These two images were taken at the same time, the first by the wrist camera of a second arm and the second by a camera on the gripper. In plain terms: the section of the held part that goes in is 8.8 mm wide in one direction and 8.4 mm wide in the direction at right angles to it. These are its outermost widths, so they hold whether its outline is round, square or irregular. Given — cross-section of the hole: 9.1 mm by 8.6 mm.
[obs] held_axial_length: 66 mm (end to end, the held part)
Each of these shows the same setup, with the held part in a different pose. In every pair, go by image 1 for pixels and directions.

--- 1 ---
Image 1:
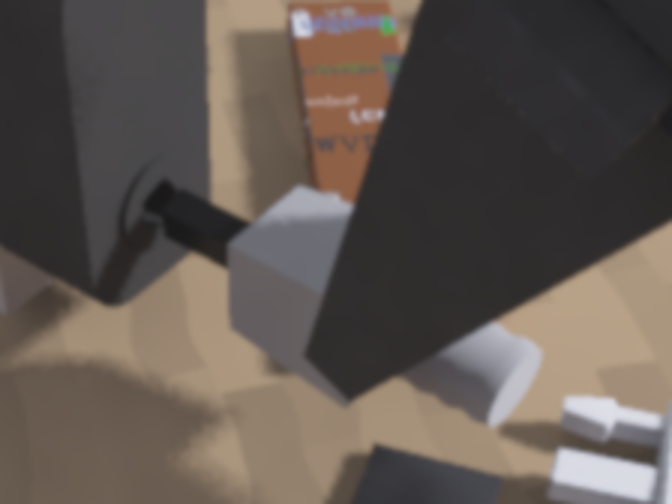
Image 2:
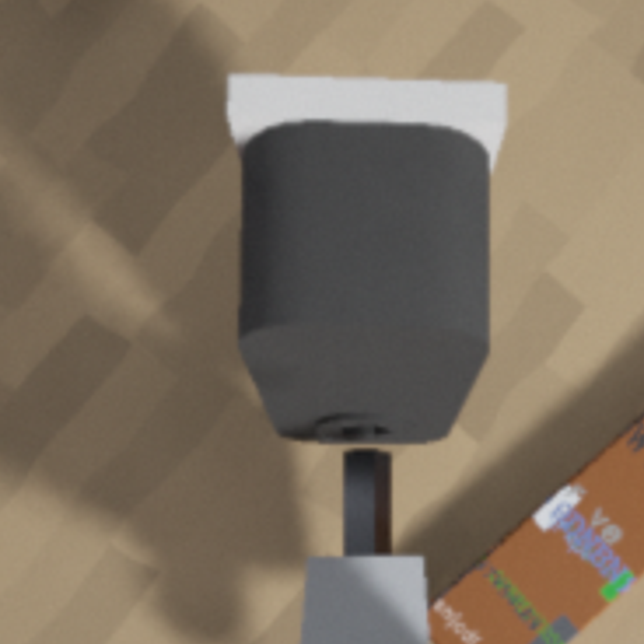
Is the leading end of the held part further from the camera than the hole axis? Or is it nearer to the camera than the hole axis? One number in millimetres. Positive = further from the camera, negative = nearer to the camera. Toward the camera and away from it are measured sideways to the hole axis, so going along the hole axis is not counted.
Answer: 0.0
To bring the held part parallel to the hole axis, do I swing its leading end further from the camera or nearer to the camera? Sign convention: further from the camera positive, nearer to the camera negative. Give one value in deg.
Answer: 0

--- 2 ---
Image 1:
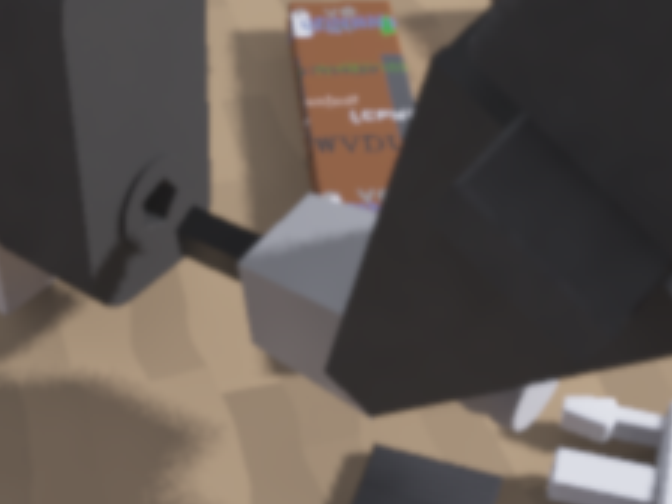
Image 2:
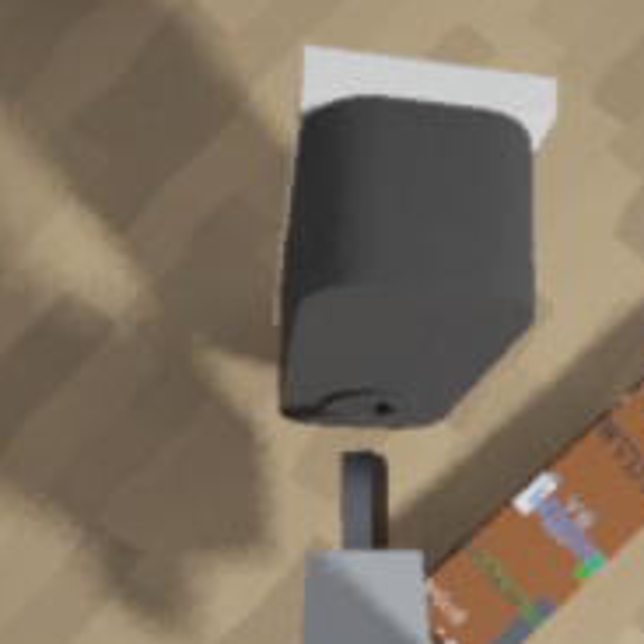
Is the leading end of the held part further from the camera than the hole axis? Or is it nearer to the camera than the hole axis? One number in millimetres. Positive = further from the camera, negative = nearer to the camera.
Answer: -1.4
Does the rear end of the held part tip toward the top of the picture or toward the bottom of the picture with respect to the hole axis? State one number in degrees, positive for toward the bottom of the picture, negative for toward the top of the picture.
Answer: -3
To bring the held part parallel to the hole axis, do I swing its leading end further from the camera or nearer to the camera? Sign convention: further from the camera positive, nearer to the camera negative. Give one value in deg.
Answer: -2

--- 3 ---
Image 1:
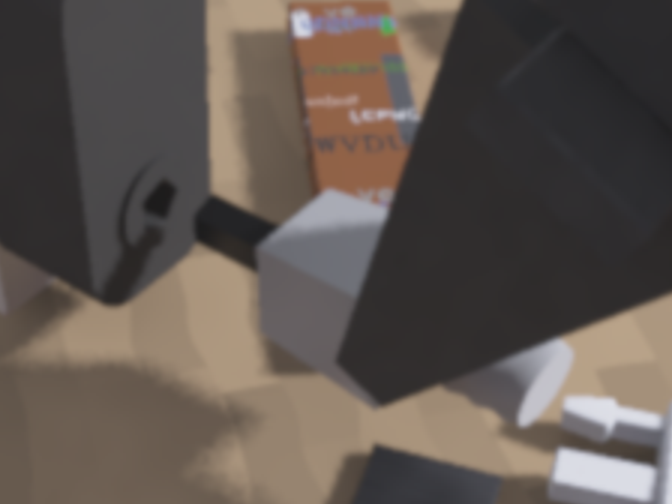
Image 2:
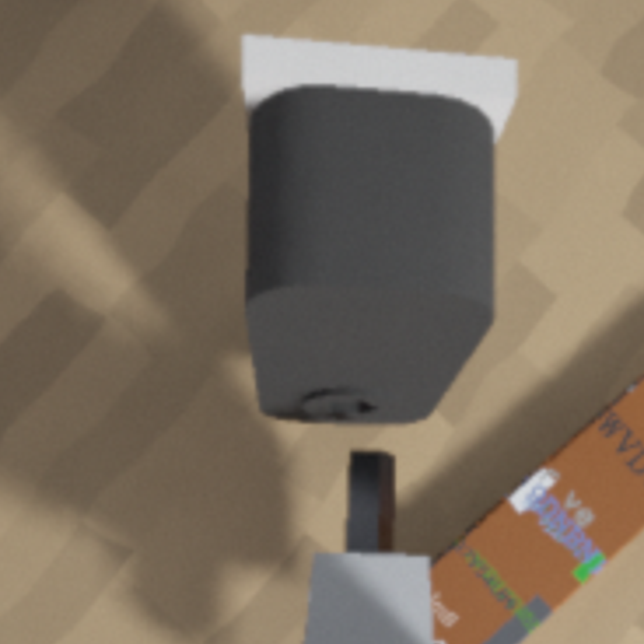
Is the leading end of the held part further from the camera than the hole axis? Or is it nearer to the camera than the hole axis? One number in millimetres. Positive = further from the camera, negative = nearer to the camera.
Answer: +3.2
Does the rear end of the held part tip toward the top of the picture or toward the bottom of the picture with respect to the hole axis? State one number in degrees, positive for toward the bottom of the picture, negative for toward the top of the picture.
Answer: -1
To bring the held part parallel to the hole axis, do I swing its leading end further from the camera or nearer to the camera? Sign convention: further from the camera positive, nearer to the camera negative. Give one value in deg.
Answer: -2

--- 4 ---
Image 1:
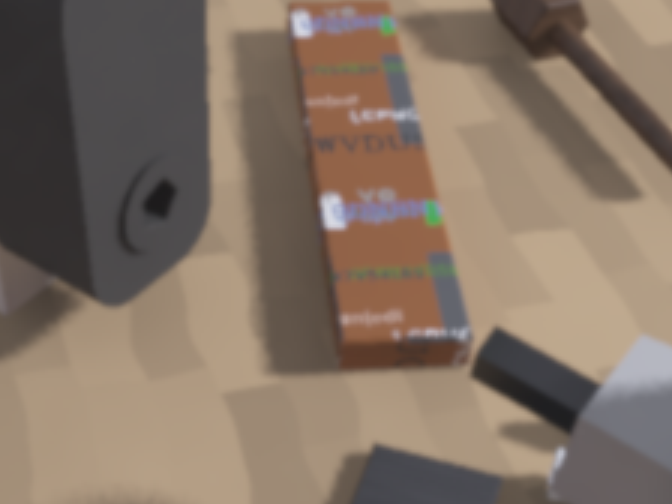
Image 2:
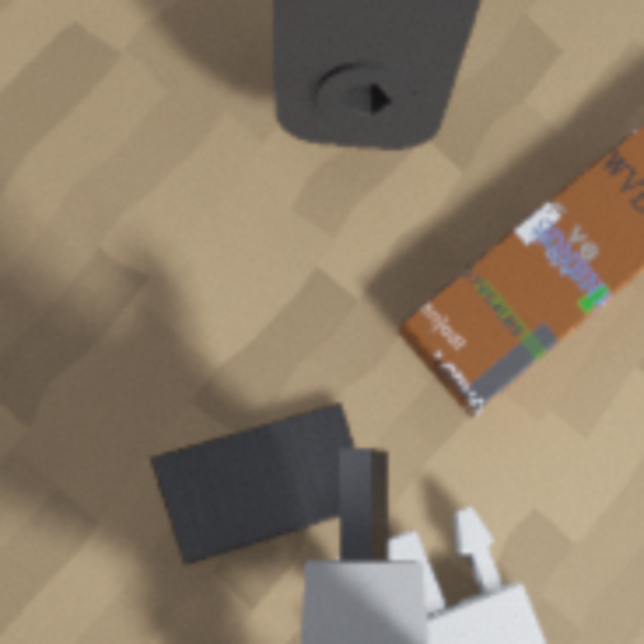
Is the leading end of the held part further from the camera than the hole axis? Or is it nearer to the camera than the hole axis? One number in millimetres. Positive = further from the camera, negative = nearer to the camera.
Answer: -3.6
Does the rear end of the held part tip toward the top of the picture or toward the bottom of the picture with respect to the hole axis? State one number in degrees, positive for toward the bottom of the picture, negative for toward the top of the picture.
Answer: +3
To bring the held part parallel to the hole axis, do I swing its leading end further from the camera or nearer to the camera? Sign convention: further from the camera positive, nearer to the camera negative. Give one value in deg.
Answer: +5
